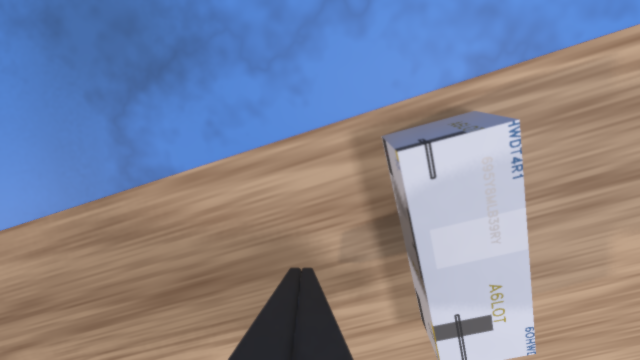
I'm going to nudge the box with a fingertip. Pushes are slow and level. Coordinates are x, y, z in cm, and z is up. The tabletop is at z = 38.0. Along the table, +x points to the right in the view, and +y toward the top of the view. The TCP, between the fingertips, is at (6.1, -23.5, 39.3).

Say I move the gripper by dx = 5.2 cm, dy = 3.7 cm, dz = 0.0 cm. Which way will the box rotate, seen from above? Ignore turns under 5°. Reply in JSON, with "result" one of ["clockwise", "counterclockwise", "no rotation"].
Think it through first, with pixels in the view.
The push goes from (301, 280) to (438, 200).
In the view, it goes mostly right.
The center of mass is at (458, 244).
The push's line passes above the center of mass.
Pushing right, above the center of mass, turns it clockwise.
Answer: {"result": "clockwise"}
